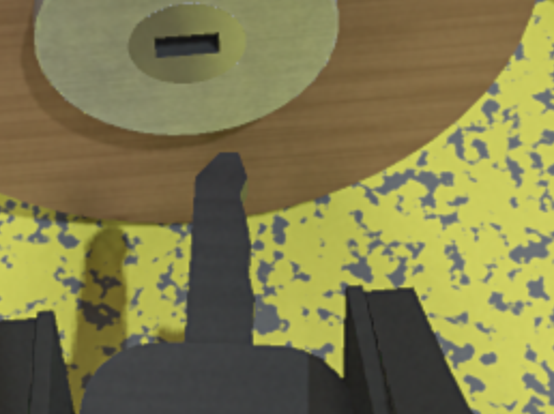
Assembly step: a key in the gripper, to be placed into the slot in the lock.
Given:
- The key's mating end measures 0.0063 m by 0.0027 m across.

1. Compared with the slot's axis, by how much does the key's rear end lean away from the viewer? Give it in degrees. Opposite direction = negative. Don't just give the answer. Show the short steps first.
Tip at (229, 161)
20 mm back along its center line: (220, 338)
If it were straight, that would be at (247, 343)
The difference has a component of 6.2 px toward the viewer
At about 4.9 px/mm, that's 6.2 / 4.9 = 1.3 mm
Its rear end leans asin(1.3 / 20) = 4° that way, so its tip points away from the viewer
So: -4

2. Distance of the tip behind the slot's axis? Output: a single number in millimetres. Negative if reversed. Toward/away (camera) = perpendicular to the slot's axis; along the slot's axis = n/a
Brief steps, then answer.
Tip at (229, 161), slot at (187, 45)
Gap along the axis ≈ 14.8 mm
Pushed straight in, it lands at (217, 43)
Its miss has a component of 1.8 px away from the viewer
Scale that way ≈ 6.46 px/mm
Offset = 1.8 / 6.46 = 0.3 mm
So: +0.3

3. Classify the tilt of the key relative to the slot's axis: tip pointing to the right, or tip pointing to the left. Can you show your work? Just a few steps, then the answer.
Tip at (229, 161)
20 mm back along its center line: (220, 338)
If it were straight, that would be at (247, 343)
The difference has a component of 26.4 px to the left
At about 11.14 px/mm, that's 26.4 / 11.14 = 2.4 mm
Its rear end leans asin(2.4 / 20) = 7° that way, so its tip points to the right
So: Right

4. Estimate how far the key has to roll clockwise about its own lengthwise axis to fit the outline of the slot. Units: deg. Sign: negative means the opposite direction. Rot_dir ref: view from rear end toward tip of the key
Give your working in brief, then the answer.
Across its tip, its midline runs from (219, 161) to (238, 161)
Matched to the slot, that would run from (219, 161) to (238, 161)
So it's rolled about 0°
So: 0
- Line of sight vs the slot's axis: 49 deg
